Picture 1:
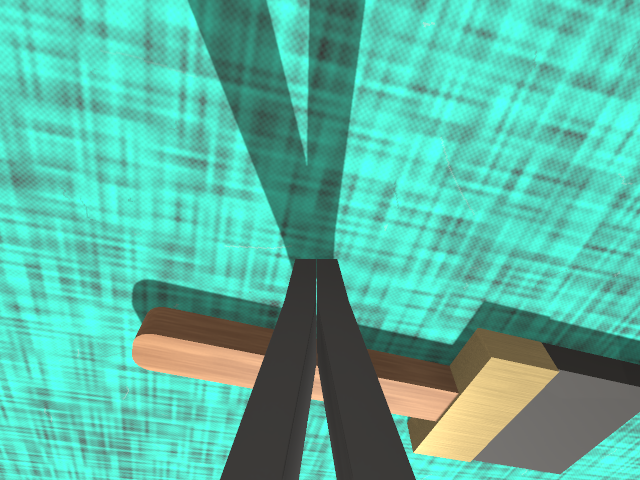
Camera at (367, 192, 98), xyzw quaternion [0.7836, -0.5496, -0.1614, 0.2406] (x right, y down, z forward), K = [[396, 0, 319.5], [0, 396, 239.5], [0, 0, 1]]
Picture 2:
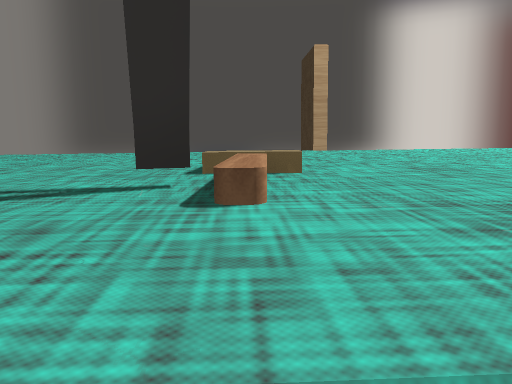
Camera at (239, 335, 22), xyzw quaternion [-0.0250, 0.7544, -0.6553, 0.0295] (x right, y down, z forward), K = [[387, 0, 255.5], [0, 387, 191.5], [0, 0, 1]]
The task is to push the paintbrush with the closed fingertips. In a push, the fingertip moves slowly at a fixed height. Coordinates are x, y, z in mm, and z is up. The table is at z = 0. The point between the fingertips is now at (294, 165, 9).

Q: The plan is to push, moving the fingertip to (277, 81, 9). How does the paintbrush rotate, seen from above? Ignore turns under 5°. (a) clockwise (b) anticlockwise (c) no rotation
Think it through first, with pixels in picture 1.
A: The push goes from (316, 290) to (517, 382).
In picture 1, it goes mostly right.
The center of mass is at (450, 395). Projected to the push's height, it's at (452, 401).
The push's line passes above the center of mass.
Pushing right, above the center of mass, turns it clockwise.
Answer: a

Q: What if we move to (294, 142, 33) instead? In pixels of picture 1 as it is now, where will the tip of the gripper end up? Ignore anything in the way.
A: (401, 375)

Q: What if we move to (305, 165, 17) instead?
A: (330, 279)

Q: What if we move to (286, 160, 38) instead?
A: (325, 396)

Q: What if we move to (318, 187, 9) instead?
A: (267, 199)

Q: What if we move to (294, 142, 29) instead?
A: (396, 363)

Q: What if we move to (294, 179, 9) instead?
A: (269, 277)

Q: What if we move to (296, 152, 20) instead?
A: (361, 324)
